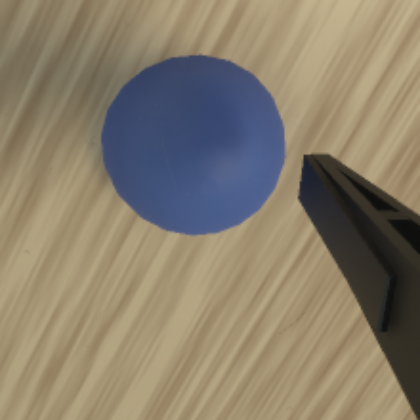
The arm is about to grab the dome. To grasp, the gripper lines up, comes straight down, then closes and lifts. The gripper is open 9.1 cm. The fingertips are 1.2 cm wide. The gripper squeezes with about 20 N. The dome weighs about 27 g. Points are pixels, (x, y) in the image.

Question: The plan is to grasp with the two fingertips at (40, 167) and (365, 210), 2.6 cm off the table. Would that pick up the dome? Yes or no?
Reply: No
